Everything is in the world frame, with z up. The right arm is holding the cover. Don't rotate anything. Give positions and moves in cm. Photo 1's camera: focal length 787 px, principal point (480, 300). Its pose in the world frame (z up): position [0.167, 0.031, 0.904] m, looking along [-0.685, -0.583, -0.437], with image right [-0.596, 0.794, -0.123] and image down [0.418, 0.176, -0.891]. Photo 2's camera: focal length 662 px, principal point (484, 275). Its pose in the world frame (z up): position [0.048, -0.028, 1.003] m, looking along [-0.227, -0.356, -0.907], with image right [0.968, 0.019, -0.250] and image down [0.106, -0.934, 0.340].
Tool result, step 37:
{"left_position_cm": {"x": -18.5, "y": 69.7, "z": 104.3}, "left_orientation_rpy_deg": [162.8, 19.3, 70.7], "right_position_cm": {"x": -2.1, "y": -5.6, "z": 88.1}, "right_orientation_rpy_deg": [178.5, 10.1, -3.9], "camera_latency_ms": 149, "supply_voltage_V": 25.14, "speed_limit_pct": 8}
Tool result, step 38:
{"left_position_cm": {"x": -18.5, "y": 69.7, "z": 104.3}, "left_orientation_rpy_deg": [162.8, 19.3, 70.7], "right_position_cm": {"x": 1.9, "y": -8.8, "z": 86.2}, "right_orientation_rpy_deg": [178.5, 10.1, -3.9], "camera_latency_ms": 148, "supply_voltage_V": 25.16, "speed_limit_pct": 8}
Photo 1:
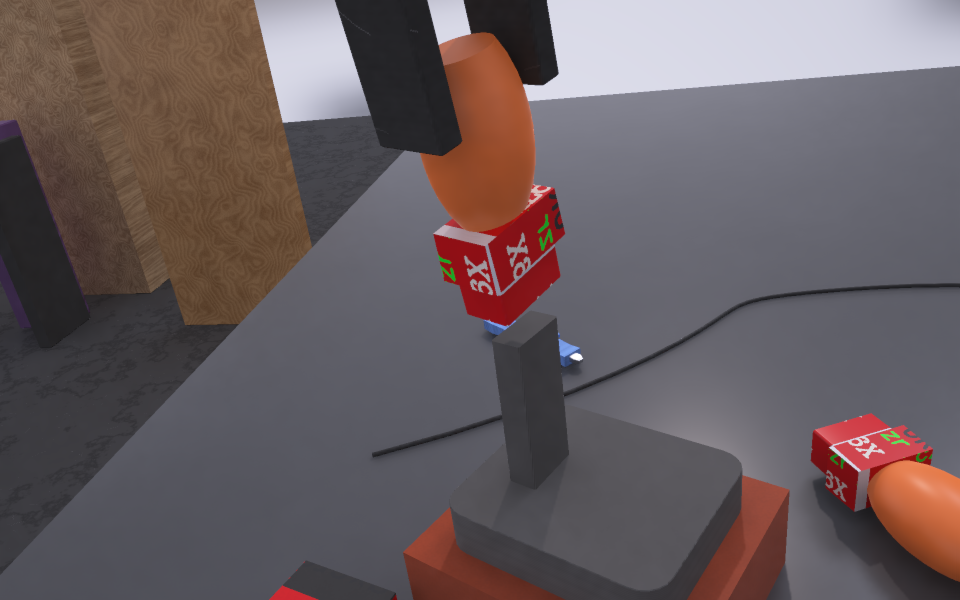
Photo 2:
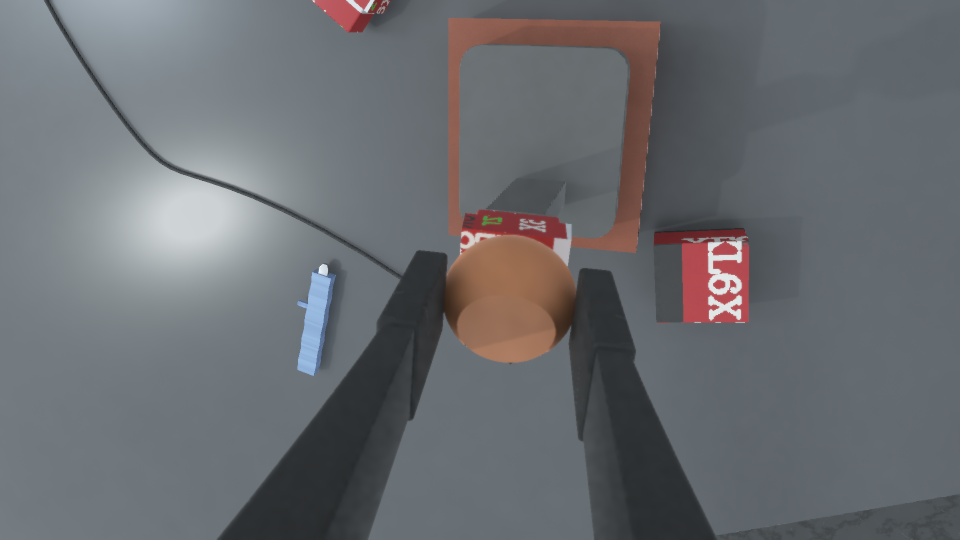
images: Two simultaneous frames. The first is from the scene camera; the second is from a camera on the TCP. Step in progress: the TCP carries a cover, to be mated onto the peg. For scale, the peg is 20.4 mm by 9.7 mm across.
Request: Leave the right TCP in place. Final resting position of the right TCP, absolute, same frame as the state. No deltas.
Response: {"x": 1.9, "y": -8.8, "z": 86.2}
